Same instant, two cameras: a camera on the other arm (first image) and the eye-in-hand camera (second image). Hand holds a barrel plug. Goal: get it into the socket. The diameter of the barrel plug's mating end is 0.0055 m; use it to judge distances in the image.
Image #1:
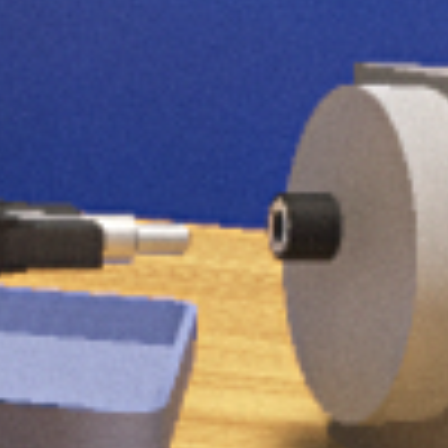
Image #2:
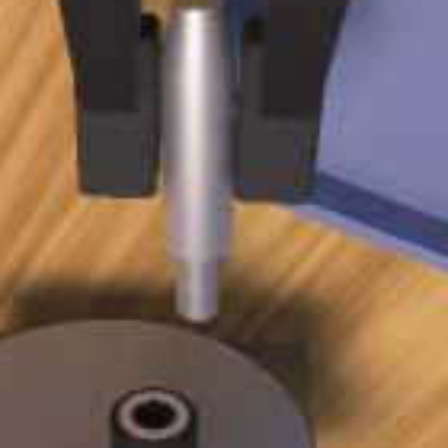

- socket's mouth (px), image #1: (278, 226)
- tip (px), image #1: (187, 240)
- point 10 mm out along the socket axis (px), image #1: (226, 226)
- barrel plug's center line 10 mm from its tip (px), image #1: (135, 239)
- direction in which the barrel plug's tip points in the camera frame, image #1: [0.92, 0.04, 0.38]
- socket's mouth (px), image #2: (154, 415)
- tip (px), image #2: (198, 312)
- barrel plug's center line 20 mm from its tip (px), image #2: (197, 177)
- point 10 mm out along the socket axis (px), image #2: (154, 359)
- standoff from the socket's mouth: 15 mm
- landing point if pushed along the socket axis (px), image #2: (194, 399)
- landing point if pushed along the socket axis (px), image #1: (266, 241)
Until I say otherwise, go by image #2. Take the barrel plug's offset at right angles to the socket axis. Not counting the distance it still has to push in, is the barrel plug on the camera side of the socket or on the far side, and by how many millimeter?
On the far side, 3 mm.
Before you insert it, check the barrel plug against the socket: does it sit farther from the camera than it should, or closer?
Farther
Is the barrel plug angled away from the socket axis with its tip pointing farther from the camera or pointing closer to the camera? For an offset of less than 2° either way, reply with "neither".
neither
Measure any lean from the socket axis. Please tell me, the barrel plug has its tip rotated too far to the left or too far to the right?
Too far to the right.
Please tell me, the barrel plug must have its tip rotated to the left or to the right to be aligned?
To the left.
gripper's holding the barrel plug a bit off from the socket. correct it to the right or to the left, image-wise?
to the left
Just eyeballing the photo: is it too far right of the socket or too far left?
It's too far right.
